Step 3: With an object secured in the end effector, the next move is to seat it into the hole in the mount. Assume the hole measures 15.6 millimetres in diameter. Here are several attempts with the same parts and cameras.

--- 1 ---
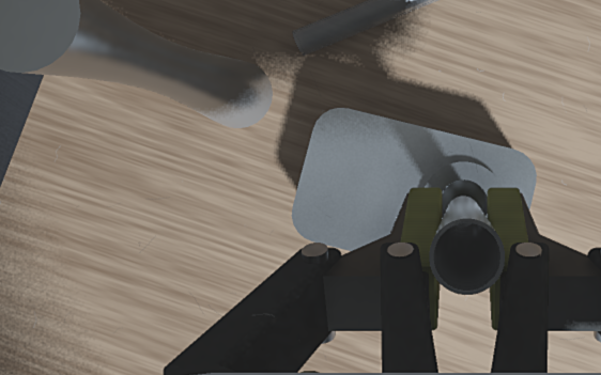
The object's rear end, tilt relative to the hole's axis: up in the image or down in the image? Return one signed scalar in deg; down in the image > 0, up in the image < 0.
-0.2
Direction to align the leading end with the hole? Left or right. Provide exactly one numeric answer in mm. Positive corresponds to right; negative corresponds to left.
0.1
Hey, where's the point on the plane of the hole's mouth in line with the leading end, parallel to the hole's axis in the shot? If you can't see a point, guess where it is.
[463, 211]

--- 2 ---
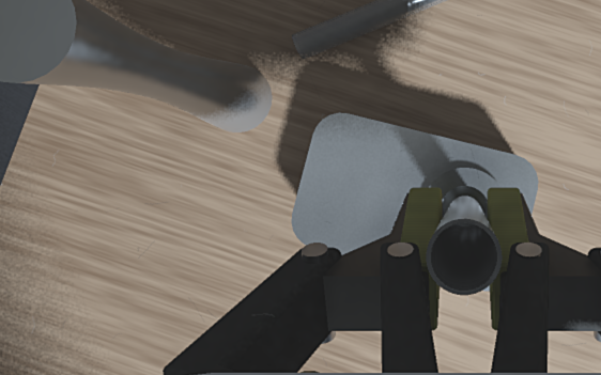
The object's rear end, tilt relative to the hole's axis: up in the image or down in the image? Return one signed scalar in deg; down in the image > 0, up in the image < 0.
-0.4
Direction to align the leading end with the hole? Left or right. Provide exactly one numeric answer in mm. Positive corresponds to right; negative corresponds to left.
0.0
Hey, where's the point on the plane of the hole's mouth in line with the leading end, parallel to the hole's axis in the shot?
[464, 211]

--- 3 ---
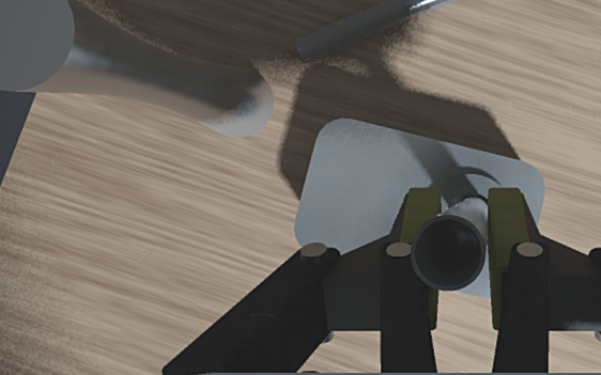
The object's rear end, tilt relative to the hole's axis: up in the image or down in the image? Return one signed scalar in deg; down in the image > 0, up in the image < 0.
-0.9
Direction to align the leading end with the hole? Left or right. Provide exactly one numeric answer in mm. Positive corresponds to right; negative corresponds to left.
-0.8
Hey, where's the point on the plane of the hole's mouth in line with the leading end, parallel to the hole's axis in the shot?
[473, 213]

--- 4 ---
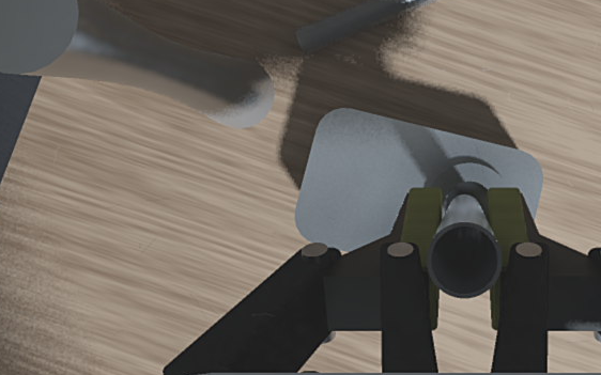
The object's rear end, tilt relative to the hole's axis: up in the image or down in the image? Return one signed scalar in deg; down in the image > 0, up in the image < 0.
0.0
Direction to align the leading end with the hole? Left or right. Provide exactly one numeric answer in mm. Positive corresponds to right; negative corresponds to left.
1.5
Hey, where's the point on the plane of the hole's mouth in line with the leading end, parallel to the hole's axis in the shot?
[464, 210]

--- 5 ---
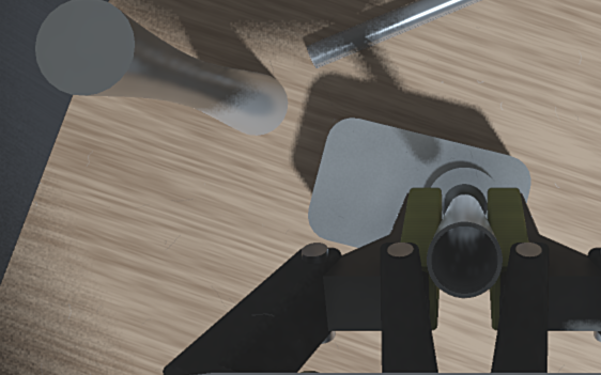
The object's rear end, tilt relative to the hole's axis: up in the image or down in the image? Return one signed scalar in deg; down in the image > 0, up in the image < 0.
0.0
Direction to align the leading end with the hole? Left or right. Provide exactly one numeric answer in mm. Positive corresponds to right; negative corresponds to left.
0.0
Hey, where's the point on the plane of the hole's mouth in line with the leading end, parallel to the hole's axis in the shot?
[464, 206]
